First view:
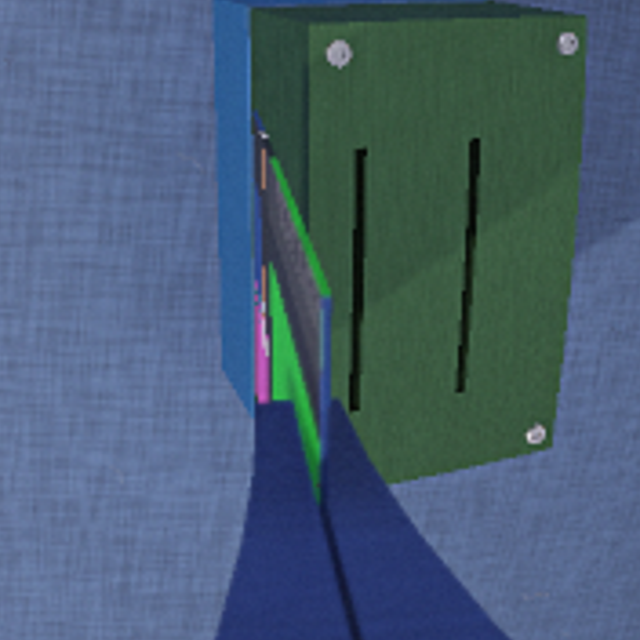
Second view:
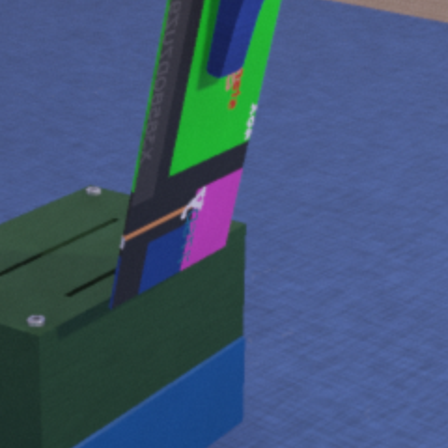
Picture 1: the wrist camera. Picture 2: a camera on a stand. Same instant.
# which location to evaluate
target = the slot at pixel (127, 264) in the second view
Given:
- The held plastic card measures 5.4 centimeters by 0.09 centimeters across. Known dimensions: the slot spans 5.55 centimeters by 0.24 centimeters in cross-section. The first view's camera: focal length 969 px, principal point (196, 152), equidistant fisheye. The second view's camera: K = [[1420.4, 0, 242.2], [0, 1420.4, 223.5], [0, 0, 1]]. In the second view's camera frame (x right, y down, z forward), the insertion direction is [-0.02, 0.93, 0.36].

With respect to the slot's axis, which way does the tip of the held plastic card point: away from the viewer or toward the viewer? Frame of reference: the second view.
Away
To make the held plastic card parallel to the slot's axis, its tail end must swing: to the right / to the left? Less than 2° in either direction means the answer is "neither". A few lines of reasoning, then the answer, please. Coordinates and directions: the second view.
Tip at (169, 275)
50 mm back along its center line: (204, 109)
If it were straight, that would be at (171, 98)
The difference has a component of 33.2 px to the right
At about 3.87 px/mm, that's 33.2 / 3.87 = 8.6 mm
Its tail end leans asin(8.6 / 50) = 10° that way, so its tip points to the left
Answer: Left
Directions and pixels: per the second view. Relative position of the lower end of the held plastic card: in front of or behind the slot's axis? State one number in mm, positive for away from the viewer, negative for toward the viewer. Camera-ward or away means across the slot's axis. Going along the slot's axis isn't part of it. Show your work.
The second view: tip at (169, 275), slot at (127, 264)
The first view: tip at (257, 258), slot at (358, 286)
Let g be the gap along the axis, d the offset away from the second view's camera, and s the offset to the right in the second view
s ≈ 11.9 mm
In the second view it looks -3.2 mm out along the axis: 0.92 g + 0.38 d - 0.01 s = -3.2
In the first view it looks -16.9 mm out along the axis: 0.51 g + 0.85 d - 0.13 s = -16.9
Solving: g = 5.5 mm, d = -21.3 mm
Answer: -21.3
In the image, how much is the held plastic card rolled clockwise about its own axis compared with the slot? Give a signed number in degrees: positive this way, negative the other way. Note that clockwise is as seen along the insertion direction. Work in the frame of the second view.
0
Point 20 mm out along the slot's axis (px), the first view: (400, 325)
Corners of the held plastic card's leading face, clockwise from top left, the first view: (252, 119), (257, 119), (261, 385), (256, 385)
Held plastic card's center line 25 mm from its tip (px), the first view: (269, 312)
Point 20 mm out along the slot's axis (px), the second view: (127, 198)
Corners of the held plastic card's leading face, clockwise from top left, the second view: (111, 306), (219, 246), (222, 248), (114, 308)
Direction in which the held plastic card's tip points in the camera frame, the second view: [-0.20, 0.87, 0.45]
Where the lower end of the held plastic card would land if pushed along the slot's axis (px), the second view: (169, 294)
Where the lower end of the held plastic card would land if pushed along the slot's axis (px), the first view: (249, 249)
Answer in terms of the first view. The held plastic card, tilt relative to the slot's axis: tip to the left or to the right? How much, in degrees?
12° right
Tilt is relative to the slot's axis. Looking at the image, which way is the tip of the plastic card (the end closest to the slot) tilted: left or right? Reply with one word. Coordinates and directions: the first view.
right
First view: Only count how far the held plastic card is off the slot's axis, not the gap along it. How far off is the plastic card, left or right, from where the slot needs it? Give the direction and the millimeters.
22.4 mm left
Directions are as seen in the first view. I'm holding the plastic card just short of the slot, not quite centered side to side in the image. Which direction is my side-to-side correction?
Rightward.
